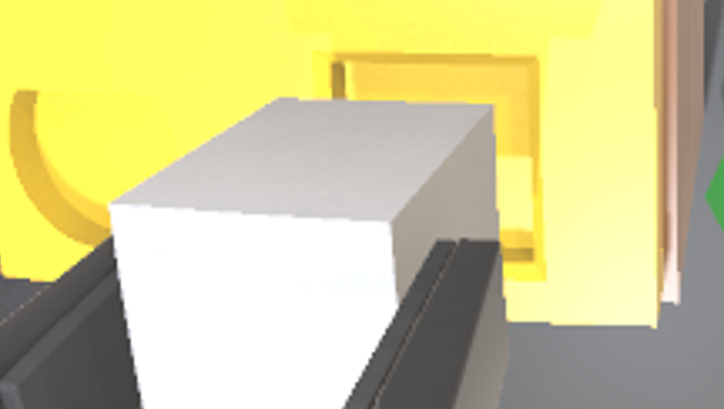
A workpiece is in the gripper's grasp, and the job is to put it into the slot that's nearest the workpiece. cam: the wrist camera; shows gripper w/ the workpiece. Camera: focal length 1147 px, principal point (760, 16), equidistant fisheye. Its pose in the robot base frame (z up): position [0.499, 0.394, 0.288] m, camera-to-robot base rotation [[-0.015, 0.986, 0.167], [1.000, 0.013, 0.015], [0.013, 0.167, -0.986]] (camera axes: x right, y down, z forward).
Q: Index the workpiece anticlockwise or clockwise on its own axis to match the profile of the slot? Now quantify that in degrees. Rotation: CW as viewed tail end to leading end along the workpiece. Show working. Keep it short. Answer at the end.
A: Across its leading end, its midline runs from (287, 204) to (499, 215)
Matched to the slot, that would run from (287, 204) to (499, 215)
So it's rolled about 0°
Answer: 0°

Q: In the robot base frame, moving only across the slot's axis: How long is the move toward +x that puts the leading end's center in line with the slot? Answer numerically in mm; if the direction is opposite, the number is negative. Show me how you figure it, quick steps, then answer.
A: Move to the right ≈ -0.1 mm, along [-0.02, 1.00, 0.00]
Move toward the bottom of the picture ≈ 0.1 mm, along [1.00, 0.02, 0.00]
x: -0.1 × -0.02 + 0.1 × 1.0 = 0.1 mm
Answer: 0.1

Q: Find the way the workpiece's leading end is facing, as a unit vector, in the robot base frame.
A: [0.00, 0.00, -1.00]

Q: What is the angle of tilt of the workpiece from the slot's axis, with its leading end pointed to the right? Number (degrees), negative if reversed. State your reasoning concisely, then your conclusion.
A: Leading end at (389, 210)
30 mm back along its center line: (309, 301)
If it were straight, that would be at (309, 301)
The difference has a component of 0.4 px to the left
At about 8.62 px/mm, that's 0.4 / 8.62 = 0.0 mm
Its tail end leans asin(0.0 / 30) = 0° that way
Answer: 0

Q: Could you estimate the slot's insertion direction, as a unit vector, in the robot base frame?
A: [0.00, 0.00, -1.00]

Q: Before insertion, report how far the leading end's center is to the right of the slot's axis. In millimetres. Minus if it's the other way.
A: 0.1

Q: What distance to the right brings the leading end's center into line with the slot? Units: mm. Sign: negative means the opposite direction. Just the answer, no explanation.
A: -0.1

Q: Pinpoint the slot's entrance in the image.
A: (427, 168)

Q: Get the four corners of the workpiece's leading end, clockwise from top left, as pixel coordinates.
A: (277, 97), (494, 103), (505, 319), (298, 305)

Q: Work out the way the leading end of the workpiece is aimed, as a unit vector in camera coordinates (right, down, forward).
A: [-0.01, -0.17, 0.99]

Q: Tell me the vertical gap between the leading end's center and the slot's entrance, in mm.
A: 19.1 mm

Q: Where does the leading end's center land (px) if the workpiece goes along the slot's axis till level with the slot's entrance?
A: (428, 167)
